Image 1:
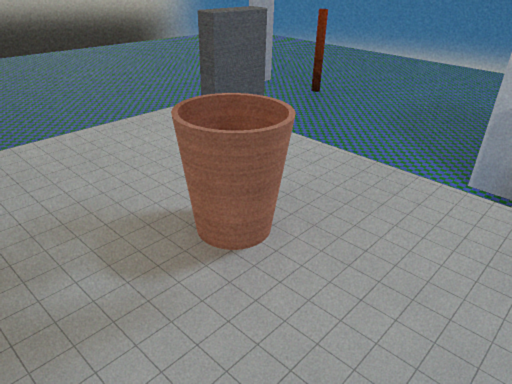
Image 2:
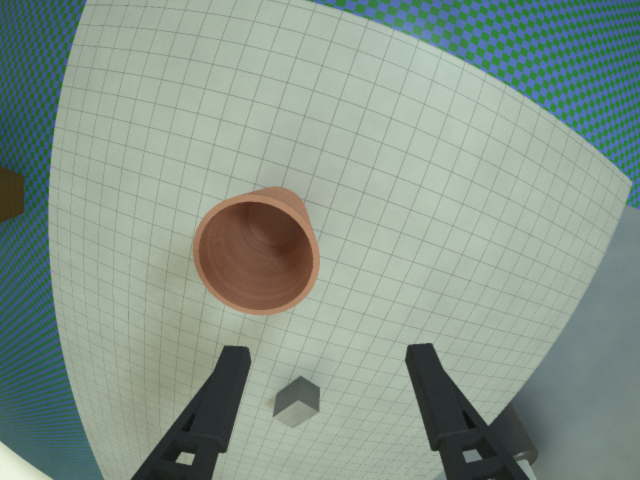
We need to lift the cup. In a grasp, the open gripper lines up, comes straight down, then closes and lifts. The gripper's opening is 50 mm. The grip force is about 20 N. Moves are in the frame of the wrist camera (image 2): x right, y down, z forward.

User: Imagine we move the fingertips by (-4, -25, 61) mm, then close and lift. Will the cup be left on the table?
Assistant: Yes

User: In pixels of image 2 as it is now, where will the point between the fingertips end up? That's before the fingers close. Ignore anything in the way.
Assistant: (316, 263)

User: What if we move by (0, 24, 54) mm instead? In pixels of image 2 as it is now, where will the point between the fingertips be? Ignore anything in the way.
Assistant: (325, 361)

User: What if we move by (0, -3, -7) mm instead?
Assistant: (328, 354)
